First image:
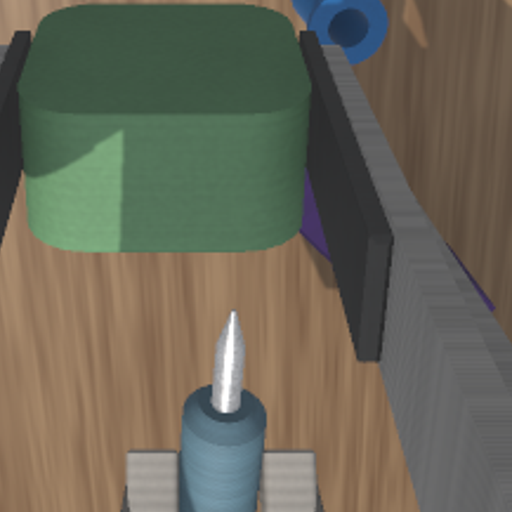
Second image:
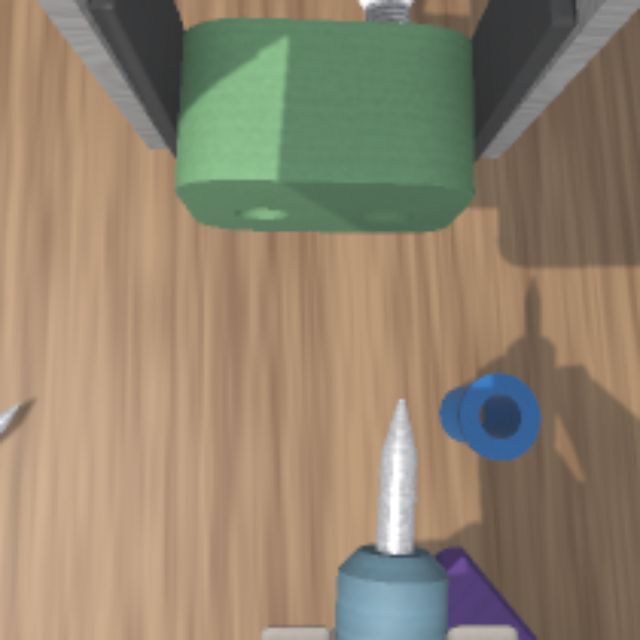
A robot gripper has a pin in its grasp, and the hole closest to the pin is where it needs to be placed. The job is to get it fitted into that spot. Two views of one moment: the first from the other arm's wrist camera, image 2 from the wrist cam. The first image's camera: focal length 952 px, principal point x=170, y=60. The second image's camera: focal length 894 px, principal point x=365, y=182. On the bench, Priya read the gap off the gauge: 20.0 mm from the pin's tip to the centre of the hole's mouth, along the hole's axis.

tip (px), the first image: x=234, y=310
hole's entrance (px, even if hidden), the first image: x=224, y=163
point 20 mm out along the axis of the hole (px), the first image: x=220, y=298
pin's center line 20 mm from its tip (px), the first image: x=223, y=430
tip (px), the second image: x=401, y=398
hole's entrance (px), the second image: x=386, y=216
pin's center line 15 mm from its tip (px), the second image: x=394, y=549
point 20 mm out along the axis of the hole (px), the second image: x=385, y=398
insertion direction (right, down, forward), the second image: [0.01, -0.98, 0.21]
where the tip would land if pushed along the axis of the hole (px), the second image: x=402, y=213
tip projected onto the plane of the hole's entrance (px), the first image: x=238, y=174
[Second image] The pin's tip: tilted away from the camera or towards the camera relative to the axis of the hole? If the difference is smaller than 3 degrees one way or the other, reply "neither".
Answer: neither
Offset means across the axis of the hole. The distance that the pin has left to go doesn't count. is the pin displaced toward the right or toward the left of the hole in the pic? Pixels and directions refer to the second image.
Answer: toward the right
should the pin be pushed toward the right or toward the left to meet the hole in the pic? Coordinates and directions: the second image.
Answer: toward the left
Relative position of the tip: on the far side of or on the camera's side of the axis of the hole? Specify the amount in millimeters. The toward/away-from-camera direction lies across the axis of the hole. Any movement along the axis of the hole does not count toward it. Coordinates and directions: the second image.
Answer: 2 mm to the camera's side
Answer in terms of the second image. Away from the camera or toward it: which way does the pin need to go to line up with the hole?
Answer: away
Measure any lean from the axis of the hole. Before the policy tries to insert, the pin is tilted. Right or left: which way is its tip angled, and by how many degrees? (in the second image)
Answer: Right, 3 degrees
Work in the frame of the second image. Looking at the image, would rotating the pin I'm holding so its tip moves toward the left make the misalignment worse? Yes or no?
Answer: No
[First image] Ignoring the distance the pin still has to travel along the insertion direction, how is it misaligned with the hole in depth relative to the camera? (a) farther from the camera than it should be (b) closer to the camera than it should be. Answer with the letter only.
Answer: b
